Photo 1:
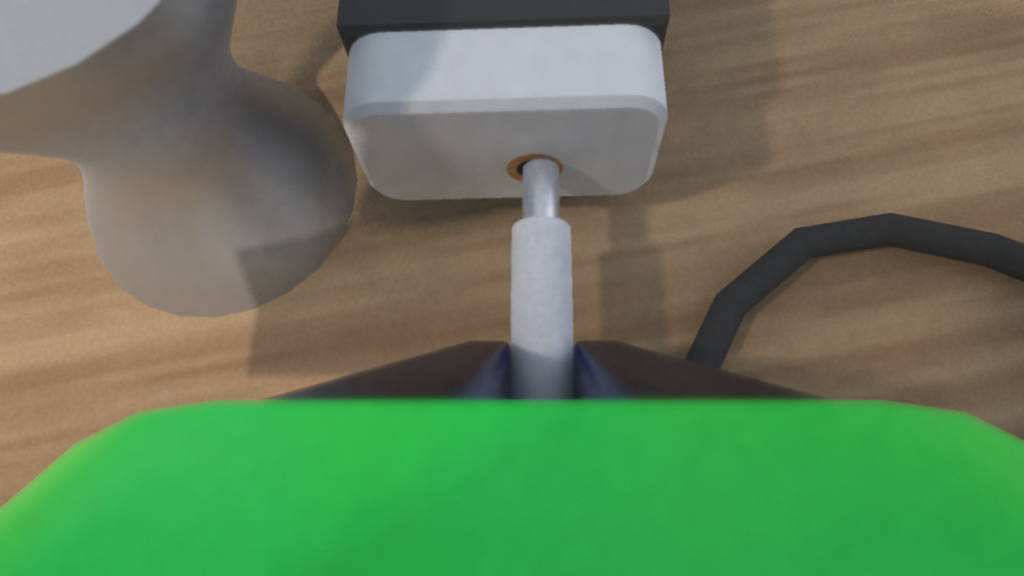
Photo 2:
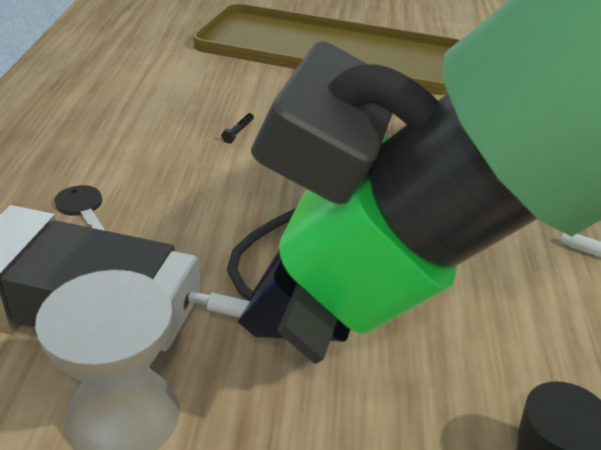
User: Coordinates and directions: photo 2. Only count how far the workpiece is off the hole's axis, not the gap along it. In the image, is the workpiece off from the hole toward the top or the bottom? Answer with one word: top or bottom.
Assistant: top
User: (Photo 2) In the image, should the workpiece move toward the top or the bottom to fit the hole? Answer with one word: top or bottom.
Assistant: bottom
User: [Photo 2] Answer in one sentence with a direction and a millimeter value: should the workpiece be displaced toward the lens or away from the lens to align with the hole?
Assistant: It should be displaced 1.5 mm away from the lens.
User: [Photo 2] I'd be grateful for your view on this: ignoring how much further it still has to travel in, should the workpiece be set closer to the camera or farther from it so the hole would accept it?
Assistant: farther
